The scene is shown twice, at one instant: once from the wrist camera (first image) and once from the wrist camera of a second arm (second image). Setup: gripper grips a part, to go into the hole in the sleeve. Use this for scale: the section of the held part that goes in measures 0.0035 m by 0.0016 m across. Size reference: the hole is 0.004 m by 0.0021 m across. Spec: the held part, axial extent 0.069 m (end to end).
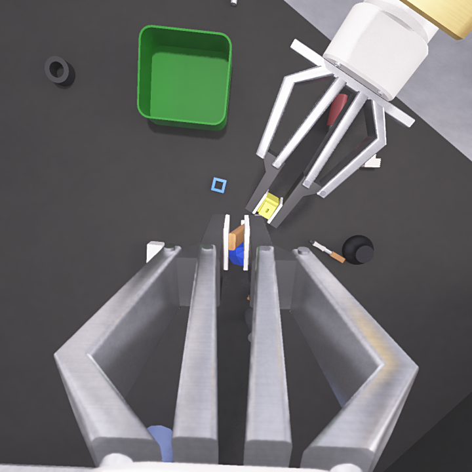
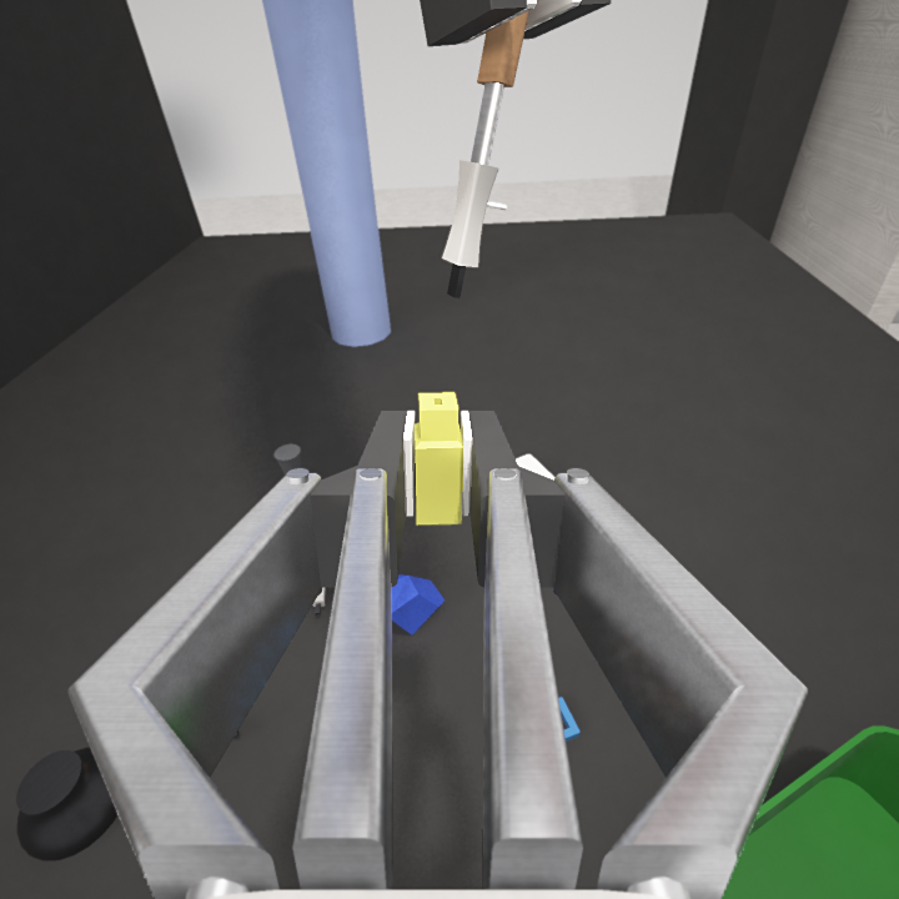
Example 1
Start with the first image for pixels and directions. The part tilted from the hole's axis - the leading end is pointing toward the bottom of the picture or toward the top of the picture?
down
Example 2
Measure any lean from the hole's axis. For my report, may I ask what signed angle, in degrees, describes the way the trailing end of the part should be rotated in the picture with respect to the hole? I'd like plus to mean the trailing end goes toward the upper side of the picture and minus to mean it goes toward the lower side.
-5°
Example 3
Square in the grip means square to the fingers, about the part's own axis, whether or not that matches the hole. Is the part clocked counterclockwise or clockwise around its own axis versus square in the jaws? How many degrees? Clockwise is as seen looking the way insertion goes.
Unclear from this view: somewhere between 29° clockwise and 7° counterclockwise. I'd look again from closer, or from another side.
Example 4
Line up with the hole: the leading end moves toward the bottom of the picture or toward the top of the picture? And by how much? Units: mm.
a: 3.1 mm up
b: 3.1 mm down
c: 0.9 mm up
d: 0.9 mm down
d
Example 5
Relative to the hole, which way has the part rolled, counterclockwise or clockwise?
counterclockwise
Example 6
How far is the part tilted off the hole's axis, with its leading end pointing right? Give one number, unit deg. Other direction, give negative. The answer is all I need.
9
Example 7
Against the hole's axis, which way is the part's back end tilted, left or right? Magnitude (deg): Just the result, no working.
9° left
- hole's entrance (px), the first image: (267, 210)
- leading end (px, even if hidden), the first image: (260, 218)
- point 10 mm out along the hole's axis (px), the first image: (266, 213)
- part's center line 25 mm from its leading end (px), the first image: (252, 225)
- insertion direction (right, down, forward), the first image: [0.17, -0.34, 0.92]
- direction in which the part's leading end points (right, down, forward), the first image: [0.32, -0.24, 0.92]
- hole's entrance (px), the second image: (438, 401)
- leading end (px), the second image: (453, 296)
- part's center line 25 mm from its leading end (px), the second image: (475, 181)
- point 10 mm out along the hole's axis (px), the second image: (438, 365)
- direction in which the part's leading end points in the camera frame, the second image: [-0.18, 0.87, 0.47]
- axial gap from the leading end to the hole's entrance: 27.0 mm
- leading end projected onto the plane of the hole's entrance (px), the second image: (451, 399)
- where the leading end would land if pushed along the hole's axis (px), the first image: (262, 209)
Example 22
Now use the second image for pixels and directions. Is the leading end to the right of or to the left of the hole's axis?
right
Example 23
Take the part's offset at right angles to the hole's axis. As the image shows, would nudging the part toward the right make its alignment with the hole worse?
Yes
